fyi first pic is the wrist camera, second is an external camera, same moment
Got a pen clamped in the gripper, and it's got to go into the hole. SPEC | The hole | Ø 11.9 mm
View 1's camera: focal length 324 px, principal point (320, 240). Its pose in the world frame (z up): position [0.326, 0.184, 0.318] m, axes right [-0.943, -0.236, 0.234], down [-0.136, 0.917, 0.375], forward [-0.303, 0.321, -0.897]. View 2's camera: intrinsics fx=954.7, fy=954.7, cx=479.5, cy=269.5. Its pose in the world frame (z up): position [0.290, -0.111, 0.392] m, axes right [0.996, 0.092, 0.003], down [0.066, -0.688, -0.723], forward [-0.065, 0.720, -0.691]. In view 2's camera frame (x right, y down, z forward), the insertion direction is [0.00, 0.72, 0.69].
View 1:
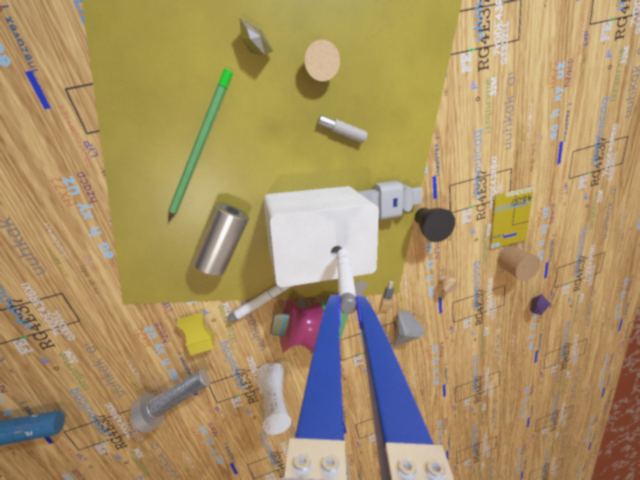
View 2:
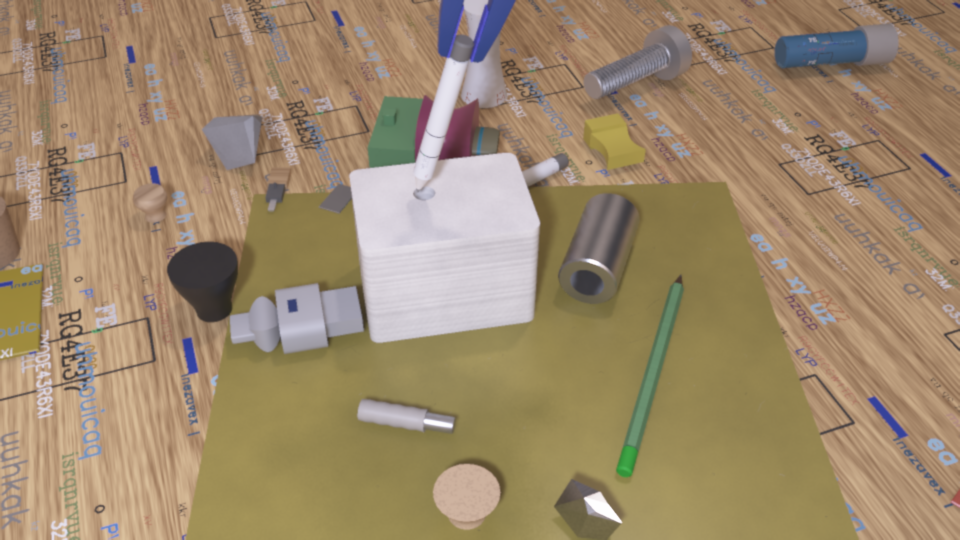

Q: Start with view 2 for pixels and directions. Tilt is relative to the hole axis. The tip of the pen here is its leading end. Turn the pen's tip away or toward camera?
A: toward
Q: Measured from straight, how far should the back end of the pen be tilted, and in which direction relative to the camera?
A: 2°, away from the camera
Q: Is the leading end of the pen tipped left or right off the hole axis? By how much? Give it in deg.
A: 16° left
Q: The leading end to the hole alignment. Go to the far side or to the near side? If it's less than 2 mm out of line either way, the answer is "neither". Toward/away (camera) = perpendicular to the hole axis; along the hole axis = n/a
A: far side
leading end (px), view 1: (342, 249)
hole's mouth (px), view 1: (336, 251)
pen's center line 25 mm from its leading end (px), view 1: (343, 260)
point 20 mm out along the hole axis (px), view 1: (343, 261)
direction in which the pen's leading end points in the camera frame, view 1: [0.03, -0.34, 0.94]
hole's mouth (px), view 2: (424, 193)
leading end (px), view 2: (417, 192)
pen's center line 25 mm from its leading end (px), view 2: (428, 155)
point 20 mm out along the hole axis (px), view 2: (422, 163)
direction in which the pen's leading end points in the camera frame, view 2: [-0.27, 0.69, 0.67]
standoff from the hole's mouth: 0.44 cm
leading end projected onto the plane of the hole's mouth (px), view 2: (417, 198)
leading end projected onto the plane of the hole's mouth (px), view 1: (341, 247)
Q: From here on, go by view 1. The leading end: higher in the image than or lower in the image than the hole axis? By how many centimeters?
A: 0.39 cm higher
